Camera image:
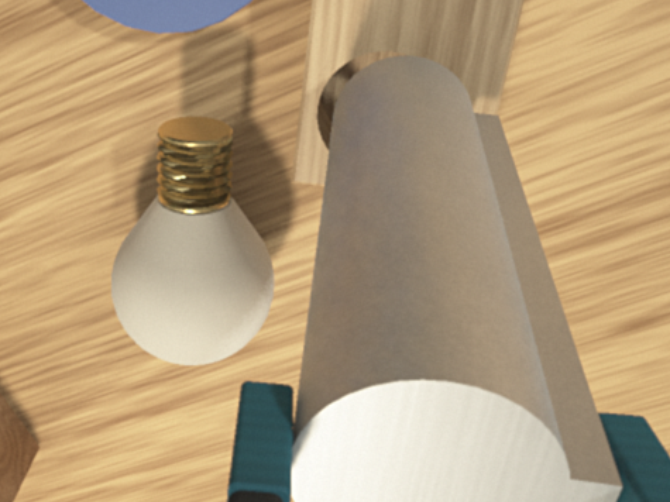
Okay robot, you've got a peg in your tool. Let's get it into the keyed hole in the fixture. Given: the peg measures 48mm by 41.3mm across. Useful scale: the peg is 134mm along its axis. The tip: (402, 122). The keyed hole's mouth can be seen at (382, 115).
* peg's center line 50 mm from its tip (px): (407, 205)
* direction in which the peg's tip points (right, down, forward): [0.13, -0.50, 0.86]
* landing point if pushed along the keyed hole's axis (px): (398, 106)
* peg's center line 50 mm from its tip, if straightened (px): (417, 191)

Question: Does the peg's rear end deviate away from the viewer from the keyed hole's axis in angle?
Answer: yes

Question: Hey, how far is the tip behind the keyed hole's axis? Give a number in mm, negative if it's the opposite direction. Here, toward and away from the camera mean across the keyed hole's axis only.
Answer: -1.8

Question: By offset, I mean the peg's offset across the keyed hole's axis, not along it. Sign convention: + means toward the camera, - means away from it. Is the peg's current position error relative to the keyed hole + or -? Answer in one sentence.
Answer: The error is +.

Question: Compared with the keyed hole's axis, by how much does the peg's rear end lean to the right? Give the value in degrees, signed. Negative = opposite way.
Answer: -3
